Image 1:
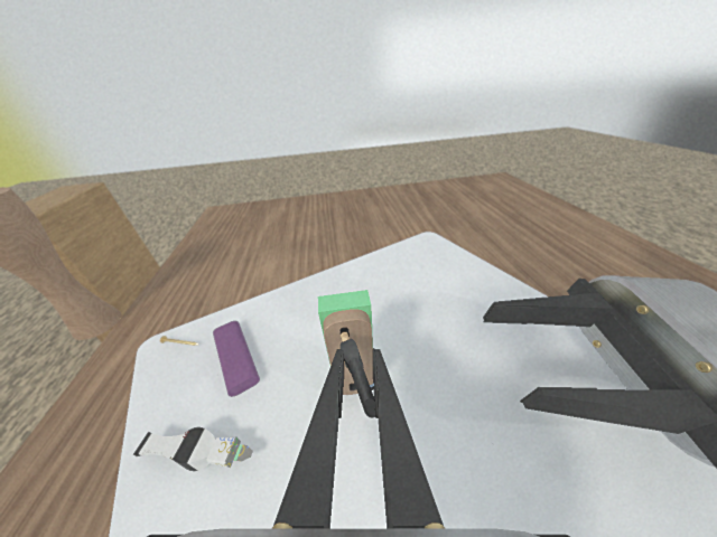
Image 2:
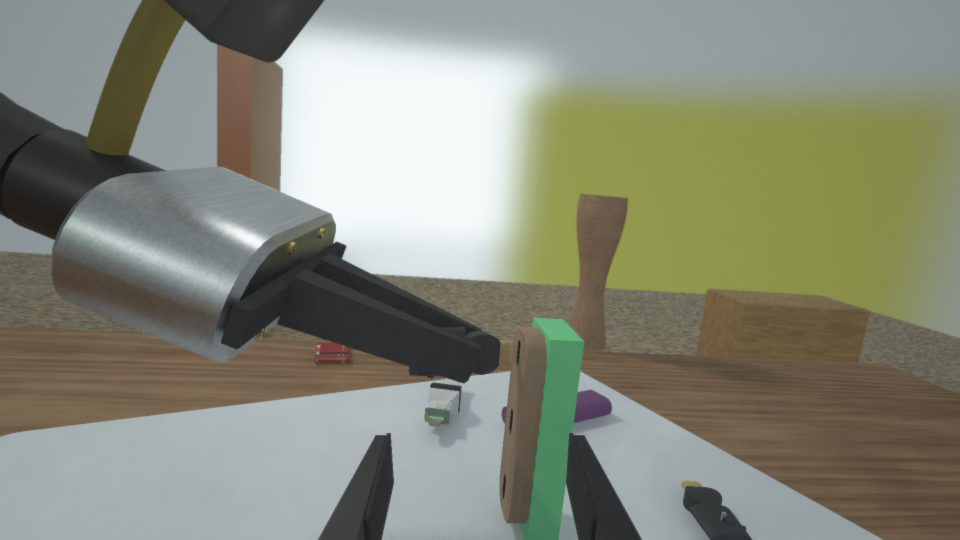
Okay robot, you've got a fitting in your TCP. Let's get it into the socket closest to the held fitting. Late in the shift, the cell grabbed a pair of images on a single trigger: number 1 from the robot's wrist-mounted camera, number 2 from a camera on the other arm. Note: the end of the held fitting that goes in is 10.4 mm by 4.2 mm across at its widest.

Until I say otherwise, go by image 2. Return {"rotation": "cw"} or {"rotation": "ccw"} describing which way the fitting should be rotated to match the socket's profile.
{"rotation": "cw"}

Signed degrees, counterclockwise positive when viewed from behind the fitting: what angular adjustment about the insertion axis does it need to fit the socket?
-8

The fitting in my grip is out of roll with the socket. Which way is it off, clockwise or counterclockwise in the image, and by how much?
Counterclockwise, by 8°.

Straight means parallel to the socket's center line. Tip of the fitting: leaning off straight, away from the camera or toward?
Away

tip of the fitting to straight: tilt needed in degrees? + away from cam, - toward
-11°

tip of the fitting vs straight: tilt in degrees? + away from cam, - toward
+11°

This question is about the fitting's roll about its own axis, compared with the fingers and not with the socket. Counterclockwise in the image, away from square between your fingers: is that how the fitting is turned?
Yes

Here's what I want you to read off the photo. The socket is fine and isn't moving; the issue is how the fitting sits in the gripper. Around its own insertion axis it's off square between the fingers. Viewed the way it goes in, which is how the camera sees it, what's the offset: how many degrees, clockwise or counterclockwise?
12 degrees counterclockwise
